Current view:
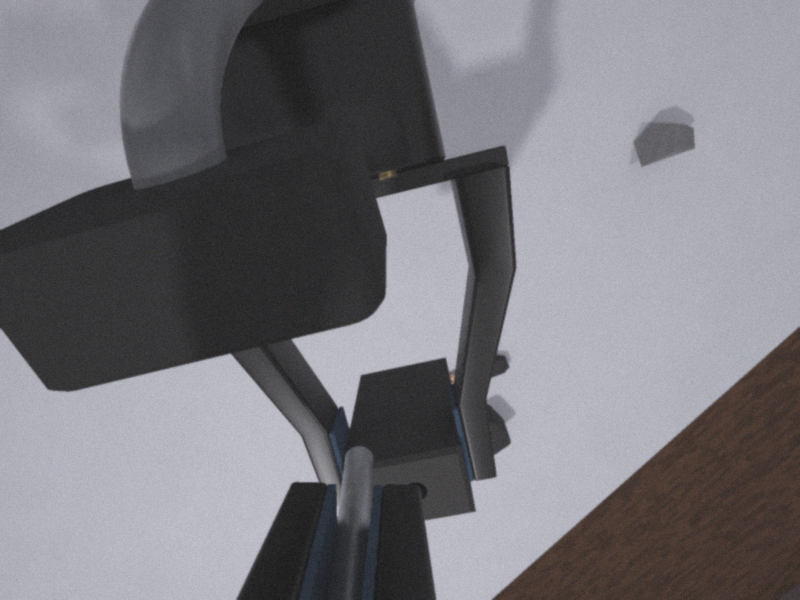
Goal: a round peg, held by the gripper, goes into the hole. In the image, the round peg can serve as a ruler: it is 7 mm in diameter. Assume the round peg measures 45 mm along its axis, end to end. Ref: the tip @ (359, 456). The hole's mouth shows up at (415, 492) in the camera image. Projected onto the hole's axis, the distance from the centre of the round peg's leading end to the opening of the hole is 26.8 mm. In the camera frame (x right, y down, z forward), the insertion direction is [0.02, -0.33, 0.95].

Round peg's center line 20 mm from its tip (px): (354, 517)
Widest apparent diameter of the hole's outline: 24 px
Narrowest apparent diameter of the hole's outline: 19 px
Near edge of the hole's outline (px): (416, 482)
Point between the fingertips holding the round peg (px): (355, 524)
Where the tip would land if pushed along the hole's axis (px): (368, 399)

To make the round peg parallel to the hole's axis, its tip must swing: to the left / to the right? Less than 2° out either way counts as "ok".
Right

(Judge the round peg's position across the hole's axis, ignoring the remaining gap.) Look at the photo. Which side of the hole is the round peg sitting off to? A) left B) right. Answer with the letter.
A

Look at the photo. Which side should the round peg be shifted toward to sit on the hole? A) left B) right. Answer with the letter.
B

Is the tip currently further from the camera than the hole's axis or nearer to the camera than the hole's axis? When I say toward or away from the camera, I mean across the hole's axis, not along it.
Nearer
